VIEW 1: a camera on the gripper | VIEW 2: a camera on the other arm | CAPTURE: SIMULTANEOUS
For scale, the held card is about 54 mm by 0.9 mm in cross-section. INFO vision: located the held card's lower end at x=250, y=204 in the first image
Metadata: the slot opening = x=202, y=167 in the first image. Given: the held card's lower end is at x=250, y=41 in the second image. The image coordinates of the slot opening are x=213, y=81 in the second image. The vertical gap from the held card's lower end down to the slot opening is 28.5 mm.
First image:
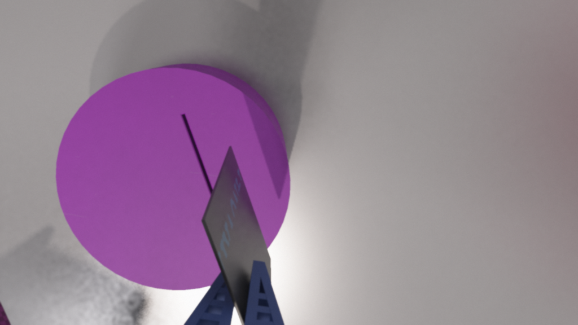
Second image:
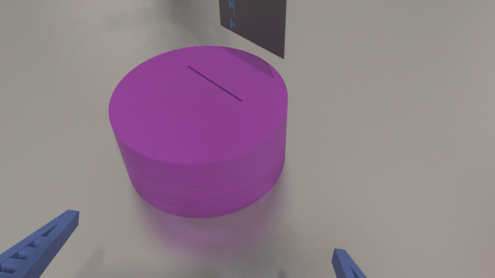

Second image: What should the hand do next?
Shift the held card 0.0256 m left and 0.0015 m toward the camera. Then push it straight in.

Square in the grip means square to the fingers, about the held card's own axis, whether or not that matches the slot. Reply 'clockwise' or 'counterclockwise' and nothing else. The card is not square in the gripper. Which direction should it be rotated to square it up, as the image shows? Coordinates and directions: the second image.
clockwise

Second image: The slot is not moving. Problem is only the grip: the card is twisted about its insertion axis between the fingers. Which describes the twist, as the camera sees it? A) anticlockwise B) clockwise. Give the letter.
A
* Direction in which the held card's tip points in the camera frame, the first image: [-0.05, -0.24, 0.97]
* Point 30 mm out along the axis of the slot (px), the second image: x=208, y=43
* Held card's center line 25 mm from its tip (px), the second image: x=250, y=4
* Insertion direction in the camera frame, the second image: [0.03, 0.70, 0.72]
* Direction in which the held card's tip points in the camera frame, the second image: [0.03, 0.70, 0.72]
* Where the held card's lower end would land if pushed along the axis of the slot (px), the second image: x=251, y=78
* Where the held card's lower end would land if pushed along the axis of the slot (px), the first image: x=253, y=185

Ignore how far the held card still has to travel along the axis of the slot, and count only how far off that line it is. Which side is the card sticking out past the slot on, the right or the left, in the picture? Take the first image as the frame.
right

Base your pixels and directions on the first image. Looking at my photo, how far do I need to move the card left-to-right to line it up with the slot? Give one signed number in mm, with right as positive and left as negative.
-25.7 mm
